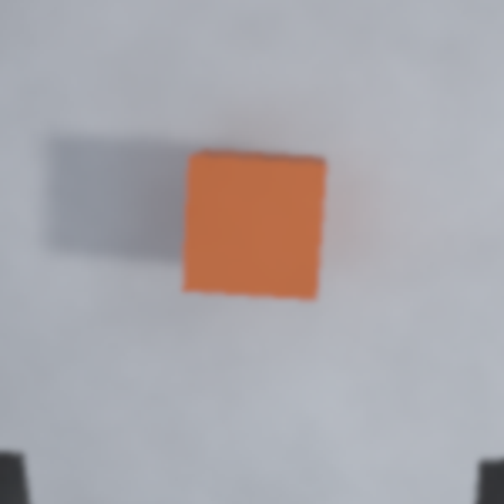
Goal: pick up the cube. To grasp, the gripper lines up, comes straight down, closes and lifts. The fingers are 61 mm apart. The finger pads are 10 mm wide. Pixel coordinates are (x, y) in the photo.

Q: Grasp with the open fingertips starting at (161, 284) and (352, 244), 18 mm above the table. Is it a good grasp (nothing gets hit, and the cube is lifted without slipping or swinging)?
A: Yes
